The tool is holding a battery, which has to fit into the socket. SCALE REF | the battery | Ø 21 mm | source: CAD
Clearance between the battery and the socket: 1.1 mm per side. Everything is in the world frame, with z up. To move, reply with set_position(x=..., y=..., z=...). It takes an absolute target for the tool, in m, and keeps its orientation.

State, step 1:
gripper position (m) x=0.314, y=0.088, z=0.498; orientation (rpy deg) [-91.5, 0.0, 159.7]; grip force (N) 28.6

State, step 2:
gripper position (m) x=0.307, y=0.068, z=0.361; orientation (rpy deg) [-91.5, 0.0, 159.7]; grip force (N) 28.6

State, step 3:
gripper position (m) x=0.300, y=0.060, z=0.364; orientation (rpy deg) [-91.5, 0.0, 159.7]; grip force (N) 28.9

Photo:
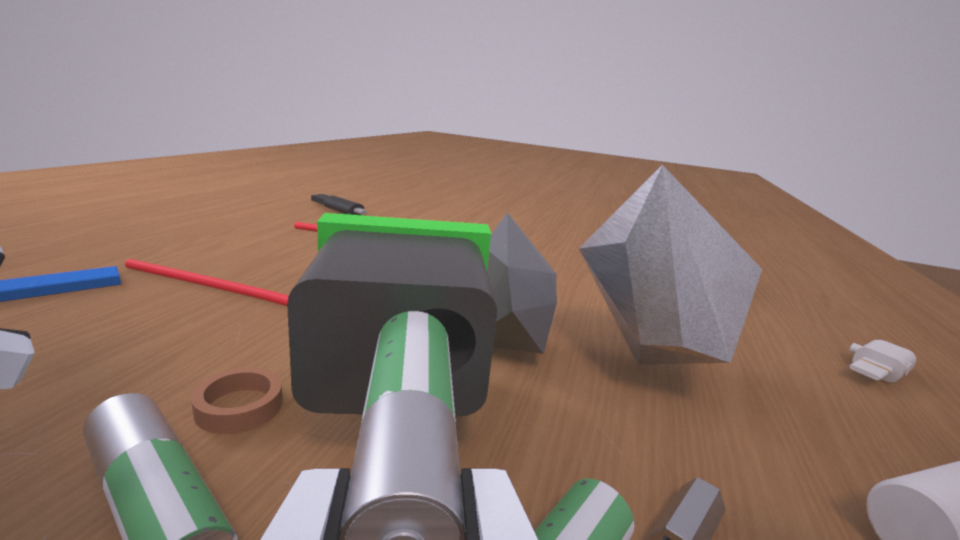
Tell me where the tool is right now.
x=0.300, y=0.060, z=0.364
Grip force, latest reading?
28.9 N
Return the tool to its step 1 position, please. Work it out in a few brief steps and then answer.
Now at x=0.300, y=0.060, z=0.364
Move by x=0.014, y=0.028, z=0.134
x: 0.300 + 0.014 = 0.314
y: 0.060 + 0.028 = 0.088
z: 0.364 + 0.134 = 0.498
=> set_position(x=0.314, y=0.088, z=0.498)
